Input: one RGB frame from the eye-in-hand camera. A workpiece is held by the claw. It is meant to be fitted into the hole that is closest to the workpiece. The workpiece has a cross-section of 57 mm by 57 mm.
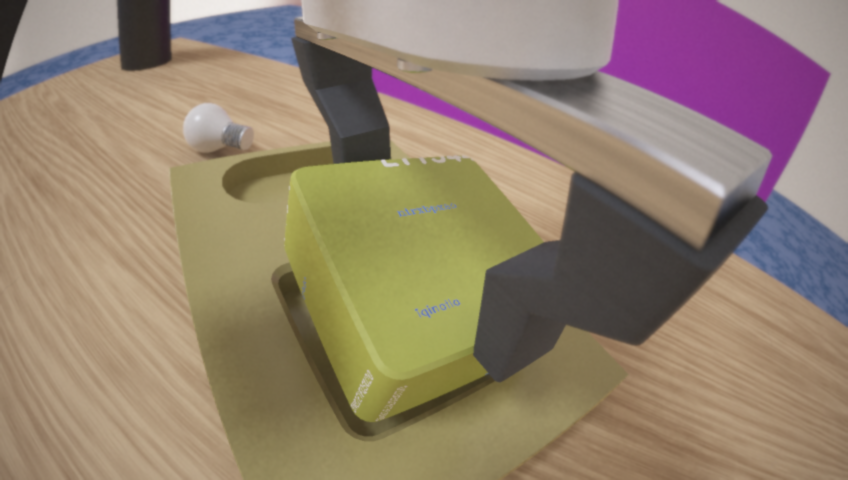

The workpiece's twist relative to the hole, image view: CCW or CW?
CW

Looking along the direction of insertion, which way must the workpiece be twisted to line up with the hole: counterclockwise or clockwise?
counterclockwise

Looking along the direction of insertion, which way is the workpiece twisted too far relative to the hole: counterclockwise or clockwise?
clockwise

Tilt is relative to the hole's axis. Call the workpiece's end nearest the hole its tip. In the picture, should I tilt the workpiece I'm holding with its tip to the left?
No

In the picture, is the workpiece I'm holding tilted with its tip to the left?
Yes

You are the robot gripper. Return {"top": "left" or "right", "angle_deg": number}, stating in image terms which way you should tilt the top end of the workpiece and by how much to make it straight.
{"top": "left", "angle_deg": 7}

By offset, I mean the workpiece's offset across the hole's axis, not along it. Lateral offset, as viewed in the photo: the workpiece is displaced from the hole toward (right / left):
Right

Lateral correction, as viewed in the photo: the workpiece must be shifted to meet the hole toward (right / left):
Left

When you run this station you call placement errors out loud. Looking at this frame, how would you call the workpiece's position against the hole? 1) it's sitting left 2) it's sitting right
2

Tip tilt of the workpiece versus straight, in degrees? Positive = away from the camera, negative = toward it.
+4°
